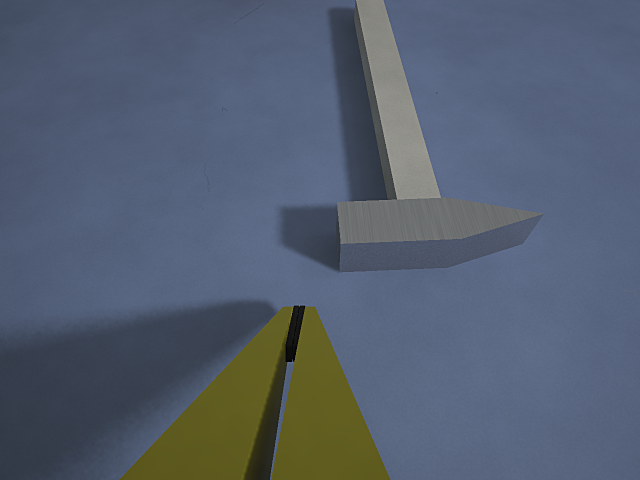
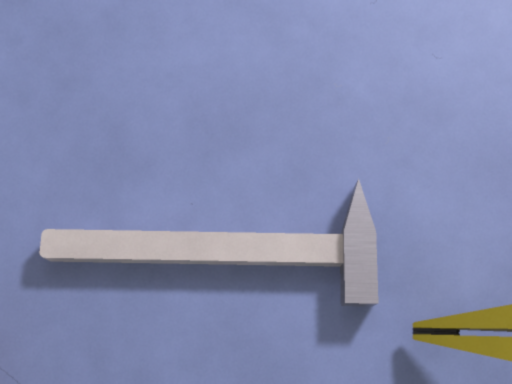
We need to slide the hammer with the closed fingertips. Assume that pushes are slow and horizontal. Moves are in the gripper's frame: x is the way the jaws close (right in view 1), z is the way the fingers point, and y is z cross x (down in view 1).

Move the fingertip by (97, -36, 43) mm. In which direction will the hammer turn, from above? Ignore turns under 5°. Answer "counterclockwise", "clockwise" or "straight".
counterclockwise
